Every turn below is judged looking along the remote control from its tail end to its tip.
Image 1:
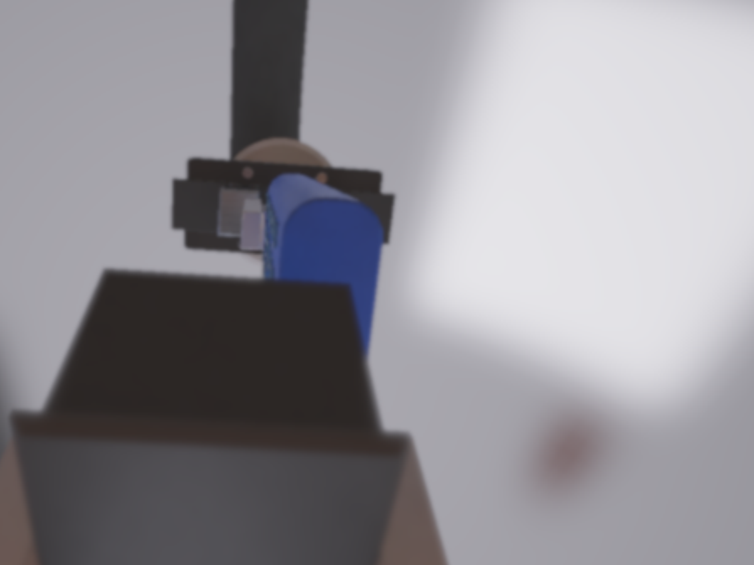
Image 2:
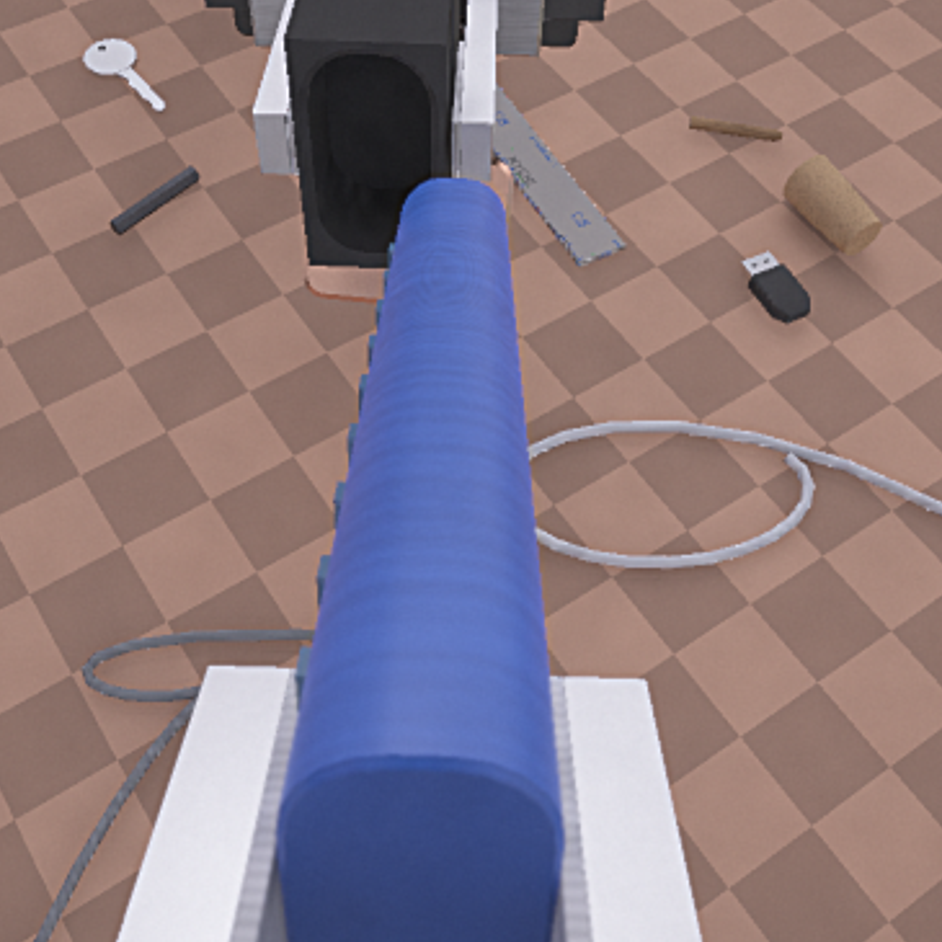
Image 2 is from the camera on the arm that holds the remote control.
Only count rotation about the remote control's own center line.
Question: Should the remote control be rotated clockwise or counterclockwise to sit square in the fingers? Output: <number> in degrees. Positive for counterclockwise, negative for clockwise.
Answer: 0
